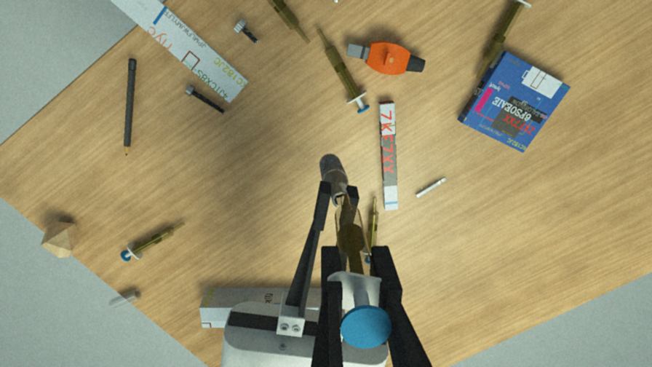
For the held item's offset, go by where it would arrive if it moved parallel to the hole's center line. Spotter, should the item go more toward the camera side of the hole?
No
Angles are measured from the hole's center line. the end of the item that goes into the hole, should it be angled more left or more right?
left
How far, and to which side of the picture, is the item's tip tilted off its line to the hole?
4° to the right
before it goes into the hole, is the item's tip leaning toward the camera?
yes
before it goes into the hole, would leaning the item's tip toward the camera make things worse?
yes
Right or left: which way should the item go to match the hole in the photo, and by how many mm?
Left, 2.3 mm
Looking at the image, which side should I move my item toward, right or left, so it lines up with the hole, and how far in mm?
Left, 2.3 mm
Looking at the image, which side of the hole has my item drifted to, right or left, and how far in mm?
Right, 2.3 mm
